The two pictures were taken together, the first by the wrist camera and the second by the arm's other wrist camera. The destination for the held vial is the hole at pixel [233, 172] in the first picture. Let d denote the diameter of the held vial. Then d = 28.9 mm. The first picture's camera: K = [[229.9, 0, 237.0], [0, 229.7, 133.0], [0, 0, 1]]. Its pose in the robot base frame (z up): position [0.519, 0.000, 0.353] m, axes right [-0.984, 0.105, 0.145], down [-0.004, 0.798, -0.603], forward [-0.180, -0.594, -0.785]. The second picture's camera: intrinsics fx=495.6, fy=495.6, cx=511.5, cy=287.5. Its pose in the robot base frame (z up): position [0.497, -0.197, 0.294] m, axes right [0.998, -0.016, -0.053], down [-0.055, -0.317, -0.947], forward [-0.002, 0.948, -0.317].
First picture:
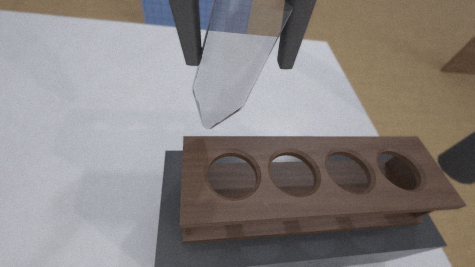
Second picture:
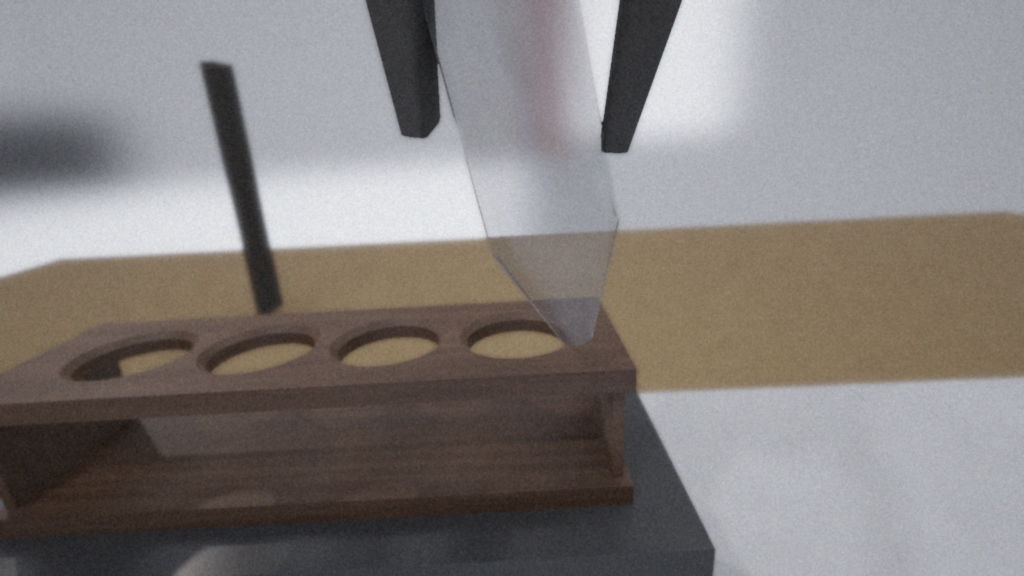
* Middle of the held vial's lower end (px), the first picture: (207, 124)

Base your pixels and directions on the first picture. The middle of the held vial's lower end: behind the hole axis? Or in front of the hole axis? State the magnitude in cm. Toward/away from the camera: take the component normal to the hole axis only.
Behind, 2.45 cm

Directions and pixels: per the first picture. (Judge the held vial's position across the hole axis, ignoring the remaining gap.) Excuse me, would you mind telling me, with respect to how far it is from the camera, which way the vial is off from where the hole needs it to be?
Too far from the camera
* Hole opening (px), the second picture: (516, 332)
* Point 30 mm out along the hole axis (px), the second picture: (511, 232)
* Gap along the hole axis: 0.98 cm
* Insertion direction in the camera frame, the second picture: [0.05, 0.95, 0.32]
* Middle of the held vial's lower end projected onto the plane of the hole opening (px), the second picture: (577, 374)
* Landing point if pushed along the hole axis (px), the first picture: (207, 134)
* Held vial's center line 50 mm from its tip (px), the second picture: (527, 122)
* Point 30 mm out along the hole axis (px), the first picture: (241, 143)

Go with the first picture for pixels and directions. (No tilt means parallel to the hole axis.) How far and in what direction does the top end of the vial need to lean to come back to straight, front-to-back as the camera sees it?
3° toward the camera

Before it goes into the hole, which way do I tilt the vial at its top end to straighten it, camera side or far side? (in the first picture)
Camera side
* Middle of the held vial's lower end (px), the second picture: (577, 338)

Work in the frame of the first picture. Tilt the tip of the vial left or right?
Right

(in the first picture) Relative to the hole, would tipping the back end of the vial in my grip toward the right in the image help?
No
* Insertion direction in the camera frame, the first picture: [-0.15, 0.60, 0.78]
